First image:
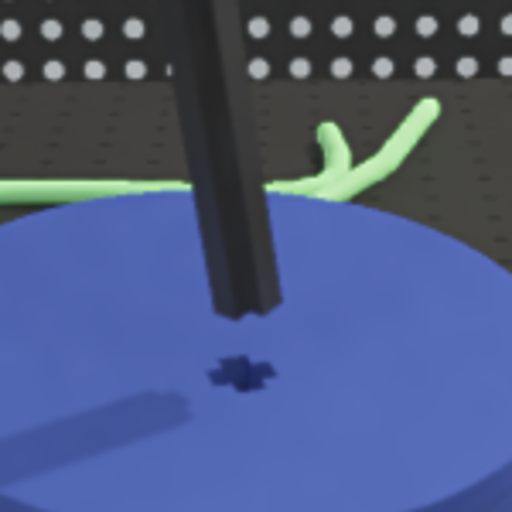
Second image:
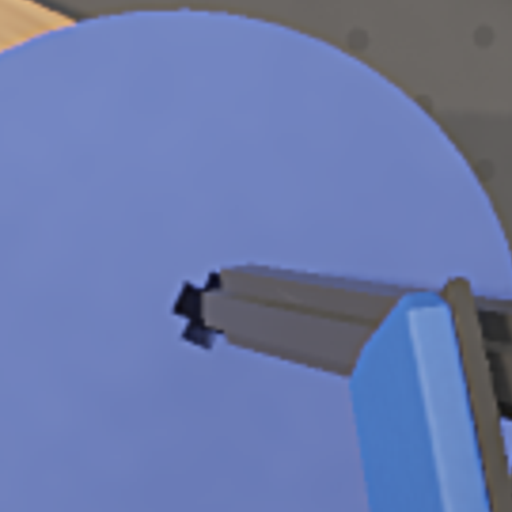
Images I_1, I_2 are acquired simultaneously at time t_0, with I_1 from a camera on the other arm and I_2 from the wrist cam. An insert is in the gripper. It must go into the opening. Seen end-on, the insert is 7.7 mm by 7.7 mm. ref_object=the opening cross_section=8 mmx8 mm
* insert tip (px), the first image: (247, 300)
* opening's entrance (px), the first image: (241, 373)
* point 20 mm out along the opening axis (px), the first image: (246, 219)
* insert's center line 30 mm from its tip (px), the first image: (207, 59)
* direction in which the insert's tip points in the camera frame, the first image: [0.16, 0.77, 0.61]
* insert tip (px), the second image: (238, 303)
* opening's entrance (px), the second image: (210, 310)
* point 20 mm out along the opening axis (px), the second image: (255, 318)
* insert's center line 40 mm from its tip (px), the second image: (440, 345)
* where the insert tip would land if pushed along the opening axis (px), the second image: (216, 300)
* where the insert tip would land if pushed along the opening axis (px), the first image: (244, 379)

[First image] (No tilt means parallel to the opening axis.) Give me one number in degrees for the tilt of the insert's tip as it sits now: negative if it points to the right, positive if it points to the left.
-10°

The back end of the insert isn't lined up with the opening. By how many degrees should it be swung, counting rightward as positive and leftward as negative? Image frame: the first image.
+10°

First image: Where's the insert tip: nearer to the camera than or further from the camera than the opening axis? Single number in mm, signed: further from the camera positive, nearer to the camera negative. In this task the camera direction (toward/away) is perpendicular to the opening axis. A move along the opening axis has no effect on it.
-1.2

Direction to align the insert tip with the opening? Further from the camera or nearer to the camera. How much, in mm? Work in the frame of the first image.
further, 1.2 mm

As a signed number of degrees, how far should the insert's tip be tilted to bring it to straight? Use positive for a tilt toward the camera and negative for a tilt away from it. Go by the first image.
+4°

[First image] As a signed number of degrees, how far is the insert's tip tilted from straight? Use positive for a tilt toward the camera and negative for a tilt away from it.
-4°

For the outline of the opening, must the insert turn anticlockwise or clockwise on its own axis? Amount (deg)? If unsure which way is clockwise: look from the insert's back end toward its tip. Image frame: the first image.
clockwise, 31°

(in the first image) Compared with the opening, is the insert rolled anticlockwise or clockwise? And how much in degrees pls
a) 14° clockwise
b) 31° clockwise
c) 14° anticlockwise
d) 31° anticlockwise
d
